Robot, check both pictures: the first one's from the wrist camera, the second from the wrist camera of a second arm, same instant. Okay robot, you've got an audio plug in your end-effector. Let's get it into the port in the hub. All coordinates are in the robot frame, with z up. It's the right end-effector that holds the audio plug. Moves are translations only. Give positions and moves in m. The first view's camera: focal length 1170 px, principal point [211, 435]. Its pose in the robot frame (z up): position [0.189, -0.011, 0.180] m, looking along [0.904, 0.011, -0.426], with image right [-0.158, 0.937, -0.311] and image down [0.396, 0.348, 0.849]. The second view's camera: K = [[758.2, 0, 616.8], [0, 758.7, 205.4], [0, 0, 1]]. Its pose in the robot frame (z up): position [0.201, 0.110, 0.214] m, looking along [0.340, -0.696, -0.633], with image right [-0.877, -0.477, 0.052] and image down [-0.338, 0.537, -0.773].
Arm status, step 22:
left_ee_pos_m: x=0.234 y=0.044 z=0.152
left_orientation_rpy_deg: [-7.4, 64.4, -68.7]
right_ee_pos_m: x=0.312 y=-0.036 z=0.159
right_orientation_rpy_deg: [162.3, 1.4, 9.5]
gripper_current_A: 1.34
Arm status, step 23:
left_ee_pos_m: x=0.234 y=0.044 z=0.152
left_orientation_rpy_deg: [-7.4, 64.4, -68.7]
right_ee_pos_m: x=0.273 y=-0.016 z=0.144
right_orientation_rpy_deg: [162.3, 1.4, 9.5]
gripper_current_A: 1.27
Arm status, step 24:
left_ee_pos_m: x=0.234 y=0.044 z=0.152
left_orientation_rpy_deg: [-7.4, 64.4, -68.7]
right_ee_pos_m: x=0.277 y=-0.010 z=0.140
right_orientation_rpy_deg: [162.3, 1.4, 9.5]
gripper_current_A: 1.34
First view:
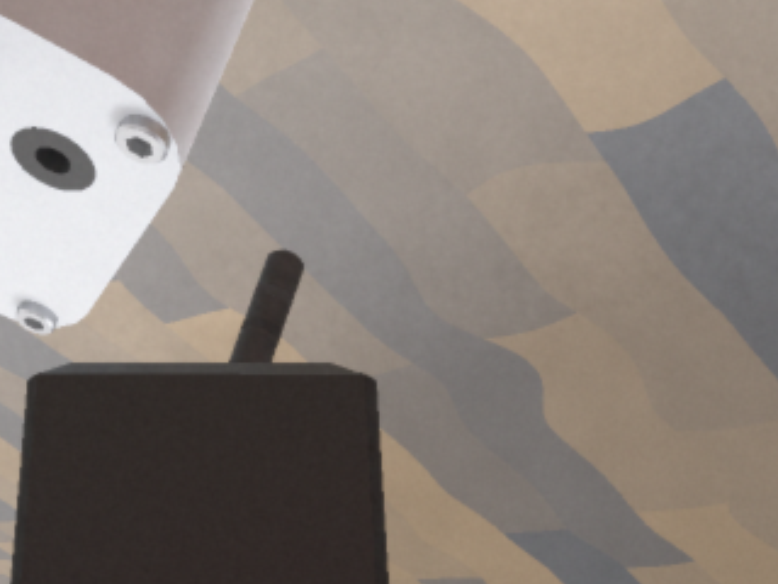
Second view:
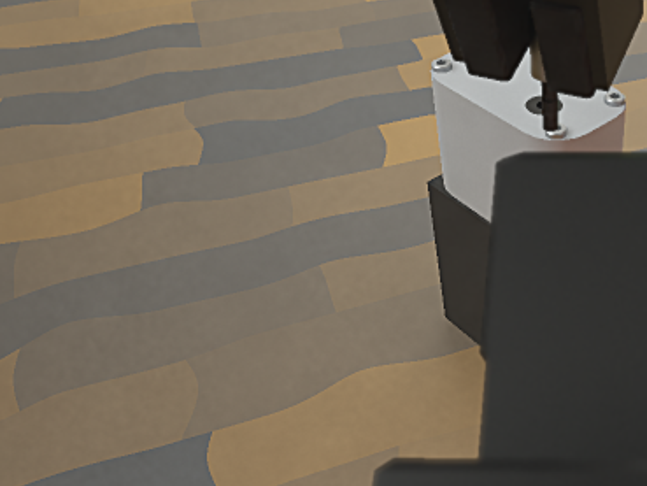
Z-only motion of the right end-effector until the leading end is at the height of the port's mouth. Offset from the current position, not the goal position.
x=0.000 y=0.000 z=-0.015
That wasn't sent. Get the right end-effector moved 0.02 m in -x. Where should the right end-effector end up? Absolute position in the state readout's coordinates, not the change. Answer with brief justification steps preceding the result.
Now at x=0.277 y=-0.010 z=0.140
Move by x=-0.020 y=0.000 z=0.000
x: 0.277 - 0.020 = 0.257
y: -0.010 + 0.000 = -0.010
z: 0.140 + 0.000 = 0.140
=> x=0.257 y=-0.010 z=0.140
